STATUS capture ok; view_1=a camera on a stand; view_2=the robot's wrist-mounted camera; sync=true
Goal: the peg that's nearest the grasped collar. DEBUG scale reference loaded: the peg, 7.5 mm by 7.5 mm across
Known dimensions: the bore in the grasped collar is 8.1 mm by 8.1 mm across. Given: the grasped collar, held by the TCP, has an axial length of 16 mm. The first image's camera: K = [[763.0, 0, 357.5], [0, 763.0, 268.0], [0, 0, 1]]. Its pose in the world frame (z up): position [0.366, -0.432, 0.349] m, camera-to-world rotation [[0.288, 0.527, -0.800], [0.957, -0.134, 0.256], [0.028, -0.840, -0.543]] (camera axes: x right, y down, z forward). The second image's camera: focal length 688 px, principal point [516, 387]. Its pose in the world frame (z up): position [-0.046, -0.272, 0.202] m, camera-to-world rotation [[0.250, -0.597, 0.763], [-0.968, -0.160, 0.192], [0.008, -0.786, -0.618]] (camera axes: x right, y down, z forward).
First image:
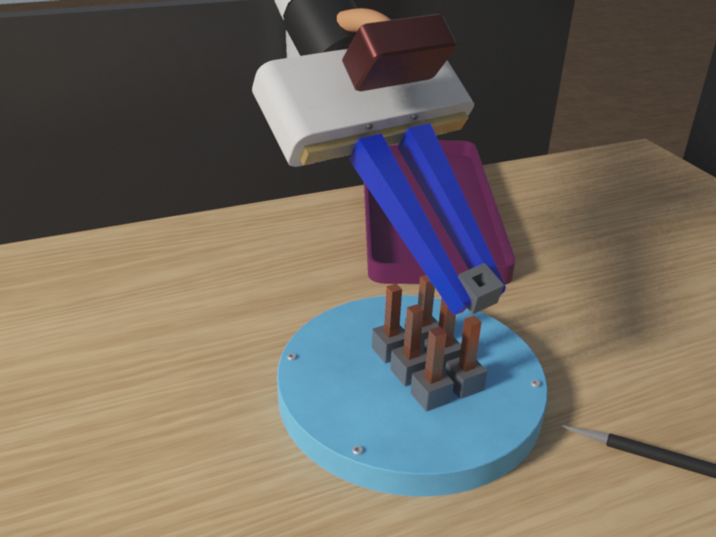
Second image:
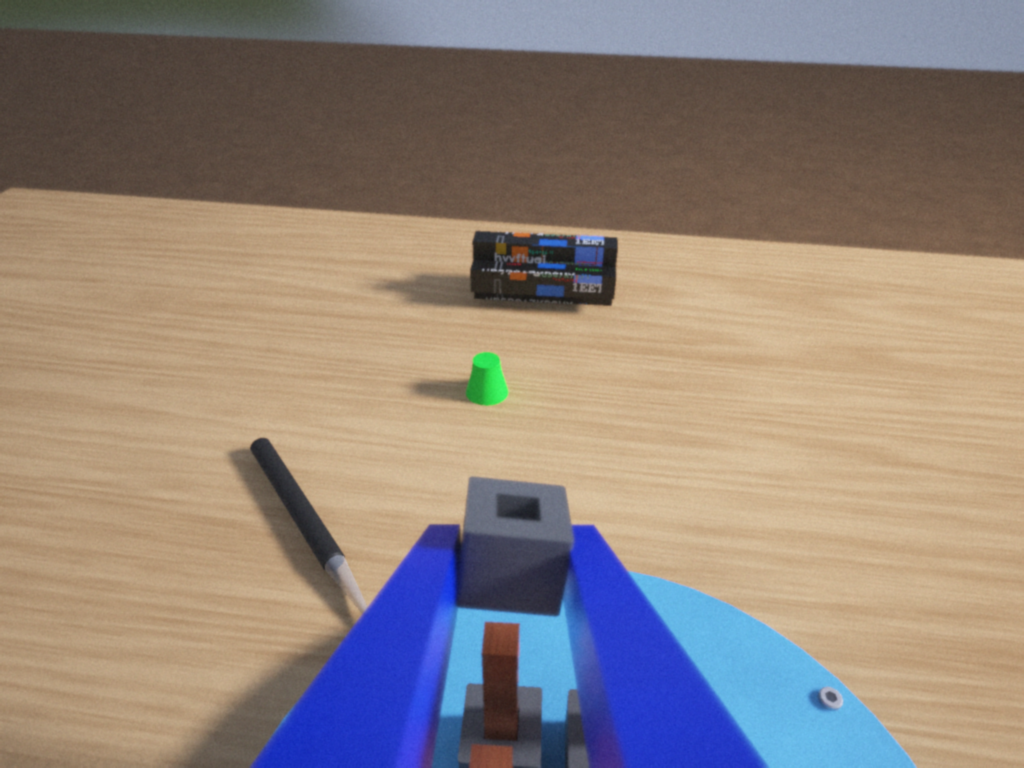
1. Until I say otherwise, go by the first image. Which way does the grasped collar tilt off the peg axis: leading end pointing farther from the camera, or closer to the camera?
farther

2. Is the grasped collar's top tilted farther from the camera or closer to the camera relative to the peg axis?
closer

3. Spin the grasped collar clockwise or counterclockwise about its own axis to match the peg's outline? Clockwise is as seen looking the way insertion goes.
clockwise

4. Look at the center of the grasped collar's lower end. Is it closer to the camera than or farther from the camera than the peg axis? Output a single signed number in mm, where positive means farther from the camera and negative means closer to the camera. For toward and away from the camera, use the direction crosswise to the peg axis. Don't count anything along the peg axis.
-1.8

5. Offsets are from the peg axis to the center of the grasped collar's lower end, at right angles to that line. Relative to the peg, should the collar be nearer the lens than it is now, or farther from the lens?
Farther

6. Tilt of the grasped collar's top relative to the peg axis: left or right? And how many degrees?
right, 5°

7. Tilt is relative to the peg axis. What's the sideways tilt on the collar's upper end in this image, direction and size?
Right, 5°

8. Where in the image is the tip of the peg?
[473, 320]

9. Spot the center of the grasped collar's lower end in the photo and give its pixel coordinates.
[475, 297]

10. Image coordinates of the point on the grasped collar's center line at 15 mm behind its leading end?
[480, 281]

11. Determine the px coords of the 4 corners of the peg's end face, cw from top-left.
[464, 318], [474, 315], [481, 321], [471, 325]

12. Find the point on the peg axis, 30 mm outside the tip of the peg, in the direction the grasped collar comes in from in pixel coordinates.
[478, 279]

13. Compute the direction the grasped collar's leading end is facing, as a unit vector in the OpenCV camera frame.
[-0.06, 0.64, 0.76]

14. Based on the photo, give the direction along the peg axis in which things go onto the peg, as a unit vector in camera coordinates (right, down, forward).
[-0.03, 0.84, 0.54]

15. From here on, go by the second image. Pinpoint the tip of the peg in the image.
[500, 638]

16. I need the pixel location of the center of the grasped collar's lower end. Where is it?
[507, 579]

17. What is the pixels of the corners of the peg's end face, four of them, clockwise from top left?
[484, 621], [519, 623], [517, 655], [481, 653]

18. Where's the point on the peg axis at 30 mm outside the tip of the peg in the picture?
[499, 545]

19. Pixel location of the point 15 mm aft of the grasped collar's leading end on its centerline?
[517, 514]

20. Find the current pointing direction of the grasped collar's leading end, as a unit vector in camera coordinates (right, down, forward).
[-0.13, 0.92, 0.38]

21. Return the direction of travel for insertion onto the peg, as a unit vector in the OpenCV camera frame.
[-0.01, 0.79, 0.62]

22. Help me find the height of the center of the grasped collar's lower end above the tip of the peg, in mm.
18.1 mm

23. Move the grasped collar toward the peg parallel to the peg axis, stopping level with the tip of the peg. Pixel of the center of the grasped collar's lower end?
[507, 632]

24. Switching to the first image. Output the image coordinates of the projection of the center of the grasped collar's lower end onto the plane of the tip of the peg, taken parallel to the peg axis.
[472, 321]

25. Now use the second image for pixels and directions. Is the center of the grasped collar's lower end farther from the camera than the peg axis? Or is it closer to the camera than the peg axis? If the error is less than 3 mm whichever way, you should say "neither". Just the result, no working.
neither

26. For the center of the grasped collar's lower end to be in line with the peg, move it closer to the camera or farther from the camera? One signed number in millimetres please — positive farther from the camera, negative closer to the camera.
-1.2

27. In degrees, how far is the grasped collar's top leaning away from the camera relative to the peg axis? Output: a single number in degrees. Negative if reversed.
16
